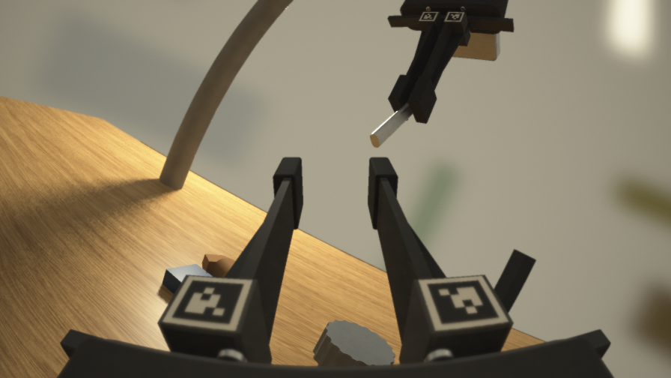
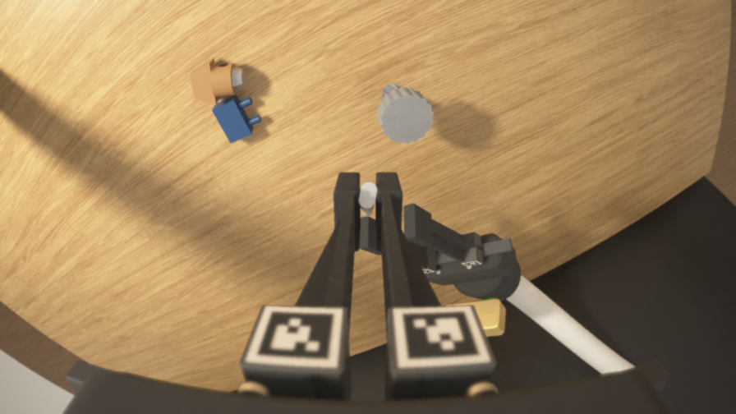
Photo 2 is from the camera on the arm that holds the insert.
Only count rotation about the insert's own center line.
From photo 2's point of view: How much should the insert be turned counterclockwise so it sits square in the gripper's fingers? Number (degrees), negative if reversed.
+9
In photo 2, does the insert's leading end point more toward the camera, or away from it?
away
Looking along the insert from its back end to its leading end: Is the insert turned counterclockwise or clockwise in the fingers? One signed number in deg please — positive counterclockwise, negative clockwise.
-9
